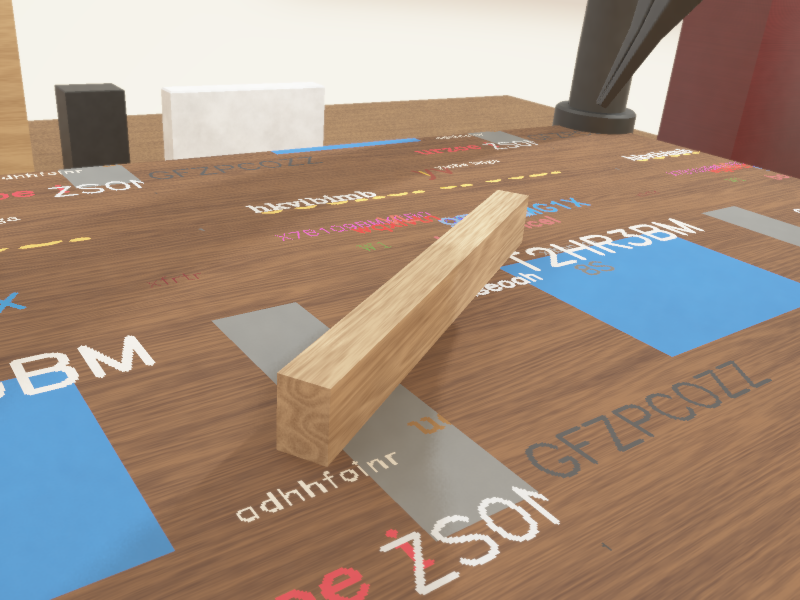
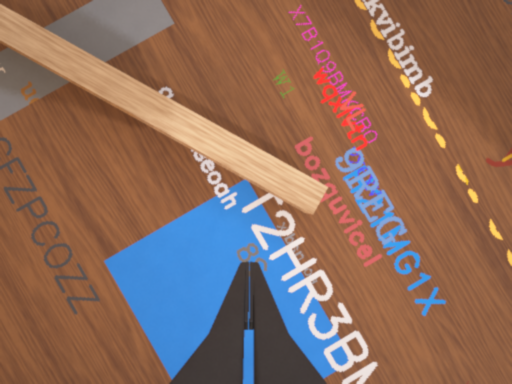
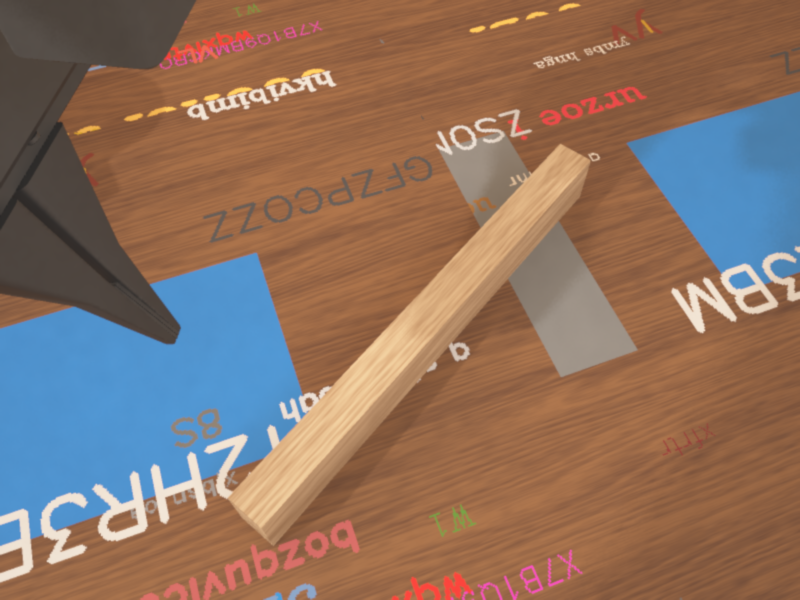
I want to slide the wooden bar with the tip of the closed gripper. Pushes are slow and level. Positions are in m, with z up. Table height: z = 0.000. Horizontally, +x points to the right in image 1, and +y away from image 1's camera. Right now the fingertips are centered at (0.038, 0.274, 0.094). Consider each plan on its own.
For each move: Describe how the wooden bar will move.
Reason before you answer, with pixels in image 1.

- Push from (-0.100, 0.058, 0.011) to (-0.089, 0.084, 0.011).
Center of mass: (437, 287)
Path: (282, 468) to (325, 423)
Looking along the push, its line passes 0.004 m right of the center of mass.
That leaves almost no lever to turn it.
Answer: It slides along with almost no turn.

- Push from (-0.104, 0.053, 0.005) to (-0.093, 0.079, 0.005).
Center of mass: (437, 287)
Path: (267, 491) to (312, 443)
Looking along the push, its line passes 0.003 m right of the center of mass.
That leaves almost no lever to turn it.
Answer: It slides along with almost no turn.

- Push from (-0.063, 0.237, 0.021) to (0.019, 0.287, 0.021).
Center of mass: (437, 287)
Path: (401, 245) to (540, 225)
Looking along the push, its line passes 0.044 m left of the center of mass.
Pushing on the left turns it clockwise.
Answer: It slides, and turns clockwise by about 15° (seen from above).

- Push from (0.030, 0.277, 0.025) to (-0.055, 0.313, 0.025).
Center of mass: (437, 287)
Path: (563, 225) to (414, 196)
Looking along the push, its line passes 0.103 m right of the center of mass.
Pushing on the right turns it counterclockwise.
Answer: It slides, and turns counterclockwise by about 25° (seen from above).

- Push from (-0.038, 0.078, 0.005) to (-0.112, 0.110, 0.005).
Center of mass: (437, 287)
Path: (472, 456) to (272, 393)
Looking along the push, its line passes 0.106 m left of the center of mass.
Pushing on the left turns it clockwise.
Answer: It slides, and turns clockwise by about 15° (seen from above).
